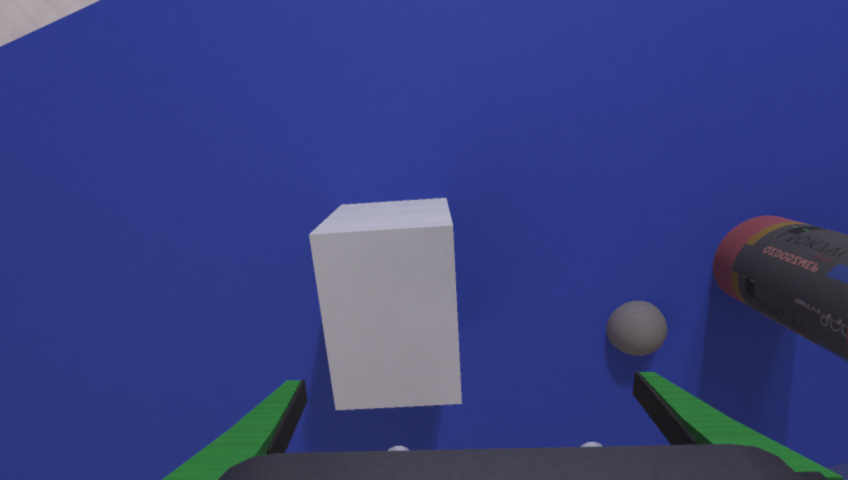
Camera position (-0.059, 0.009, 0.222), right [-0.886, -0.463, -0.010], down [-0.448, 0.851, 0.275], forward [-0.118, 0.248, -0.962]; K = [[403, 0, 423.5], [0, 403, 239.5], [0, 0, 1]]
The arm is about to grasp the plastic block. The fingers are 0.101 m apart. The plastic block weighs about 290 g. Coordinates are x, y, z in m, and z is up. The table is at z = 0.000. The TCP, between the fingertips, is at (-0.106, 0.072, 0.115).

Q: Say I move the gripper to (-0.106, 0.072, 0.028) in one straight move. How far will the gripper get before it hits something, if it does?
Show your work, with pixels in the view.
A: Path of the gripper's tip: (468, 386) to (452, 281)
Height above the table: 0.115 m to 0.028 m
After 0.052 m, a finger hits the plastic block at (339, 323).
Answer: About 0.052 m

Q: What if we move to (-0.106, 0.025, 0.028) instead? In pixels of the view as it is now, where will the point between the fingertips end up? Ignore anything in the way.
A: (498, 202)

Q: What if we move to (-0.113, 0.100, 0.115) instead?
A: (446, 459)

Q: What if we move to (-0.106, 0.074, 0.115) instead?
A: (465, 391)

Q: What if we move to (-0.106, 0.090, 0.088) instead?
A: (438, 378)

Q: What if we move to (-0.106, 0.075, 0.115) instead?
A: (462, 394)

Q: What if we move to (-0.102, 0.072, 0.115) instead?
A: (457, 380)

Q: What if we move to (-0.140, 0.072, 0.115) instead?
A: (562, 430)

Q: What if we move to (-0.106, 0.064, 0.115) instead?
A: (480, 364)
